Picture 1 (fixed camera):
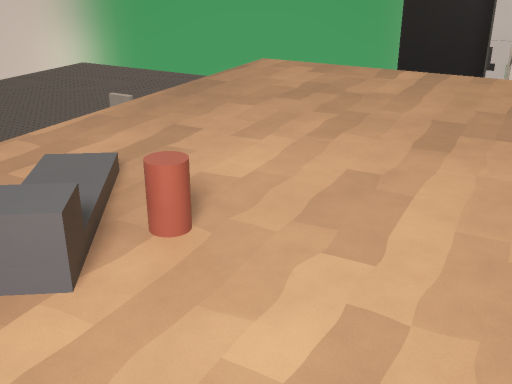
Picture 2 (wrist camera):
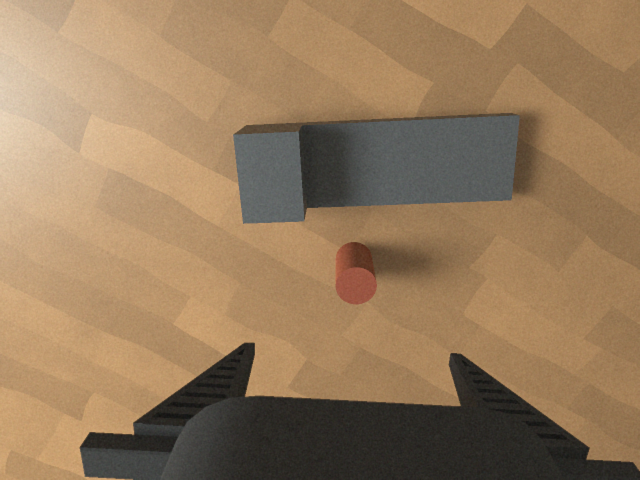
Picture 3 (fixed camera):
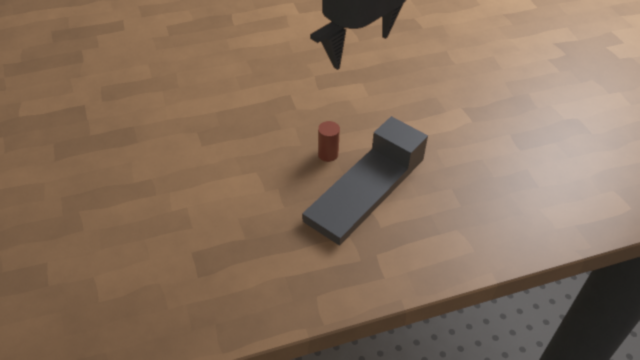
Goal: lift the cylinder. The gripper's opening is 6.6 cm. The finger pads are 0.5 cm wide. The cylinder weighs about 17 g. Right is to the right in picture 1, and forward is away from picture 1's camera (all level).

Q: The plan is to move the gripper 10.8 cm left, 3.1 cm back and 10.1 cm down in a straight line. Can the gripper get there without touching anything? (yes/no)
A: yes
